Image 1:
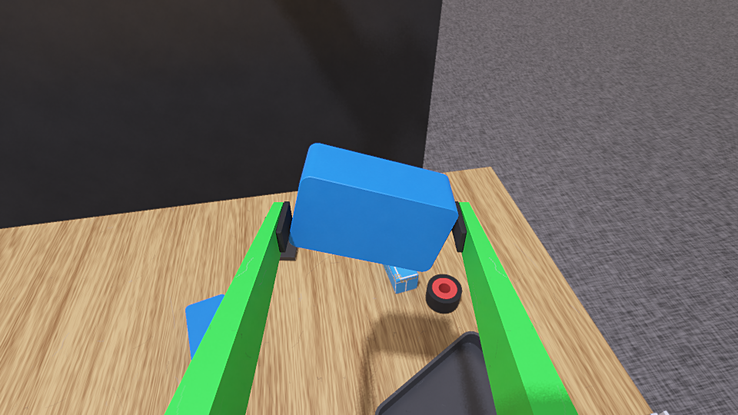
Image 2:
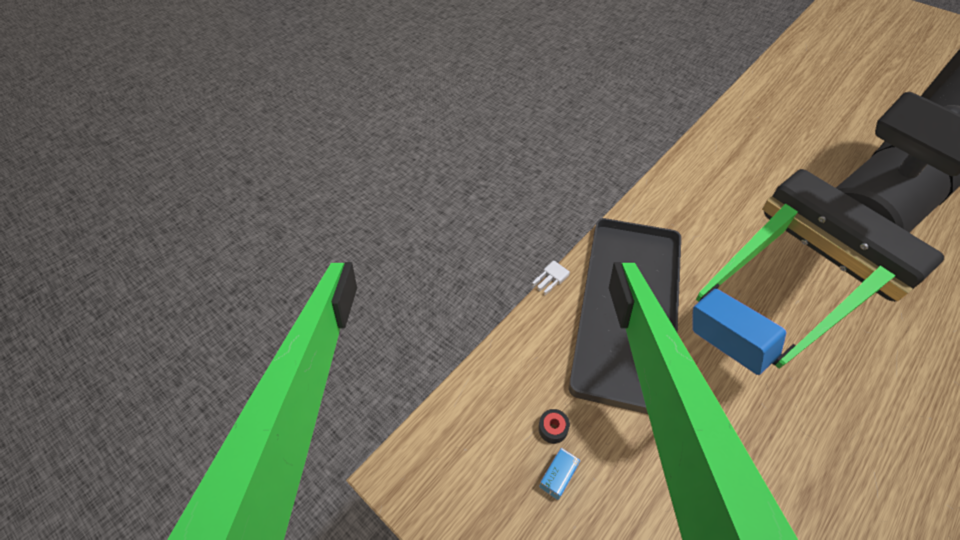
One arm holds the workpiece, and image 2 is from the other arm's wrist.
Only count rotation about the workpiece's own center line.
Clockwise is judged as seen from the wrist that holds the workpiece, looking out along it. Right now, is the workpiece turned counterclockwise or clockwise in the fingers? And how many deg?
Clockwise, 16°
